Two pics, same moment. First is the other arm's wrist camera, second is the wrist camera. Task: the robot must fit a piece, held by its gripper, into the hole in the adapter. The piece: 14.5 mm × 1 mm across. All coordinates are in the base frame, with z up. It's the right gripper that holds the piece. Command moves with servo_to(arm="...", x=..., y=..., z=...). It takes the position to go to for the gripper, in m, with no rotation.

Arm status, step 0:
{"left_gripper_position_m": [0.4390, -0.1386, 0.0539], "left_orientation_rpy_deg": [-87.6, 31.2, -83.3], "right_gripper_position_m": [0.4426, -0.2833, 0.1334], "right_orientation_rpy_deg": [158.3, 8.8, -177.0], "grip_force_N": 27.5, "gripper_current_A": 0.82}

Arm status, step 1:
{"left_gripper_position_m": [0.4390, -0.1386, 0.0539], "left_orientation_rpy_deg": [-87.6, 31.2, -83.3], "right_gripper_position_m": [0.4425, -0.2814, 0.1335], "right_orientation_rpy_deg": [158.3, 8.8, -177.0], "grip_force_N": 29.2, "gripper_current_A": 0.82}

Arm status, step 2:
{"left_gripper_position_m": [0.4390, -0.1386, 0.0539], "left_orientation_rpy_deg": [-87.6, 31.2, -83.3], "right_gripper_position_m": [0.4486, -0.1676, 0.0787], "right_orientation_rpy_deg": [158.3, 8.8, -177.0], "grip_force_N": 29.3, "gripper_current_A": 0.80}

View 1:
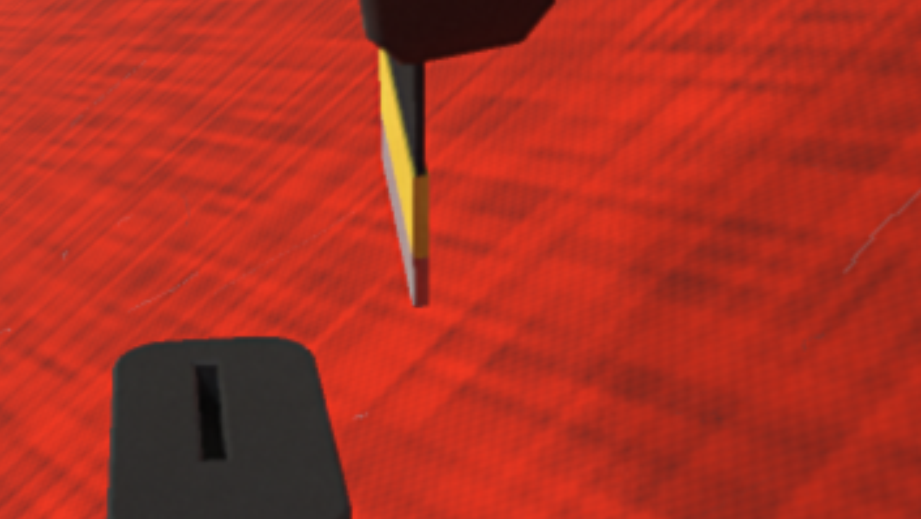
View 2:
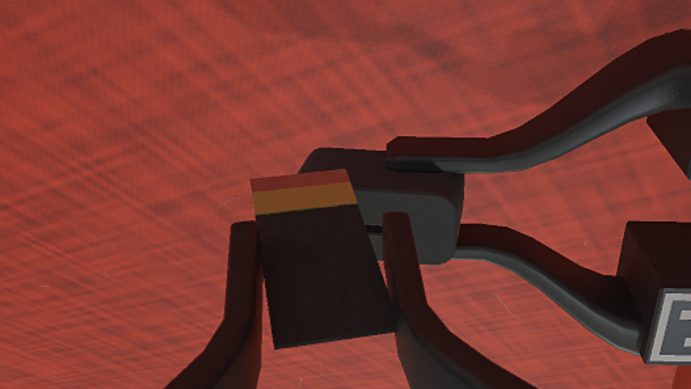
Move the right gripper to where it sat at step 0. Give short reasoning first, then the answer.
Now at [0.4486, -0.1676, 0.0787]
Move by [-0.0060, -0.1157, 0.0547]
x: 0.4486 - 0.0060 = 0.4426
y: -0.1676 - 0.1157 = -0.2833
z: 0.0787 + 0.0547 = 0.1334
Answer: servo_to(arm="right", x=0.4426, y=-0.2833, z=0.1334)
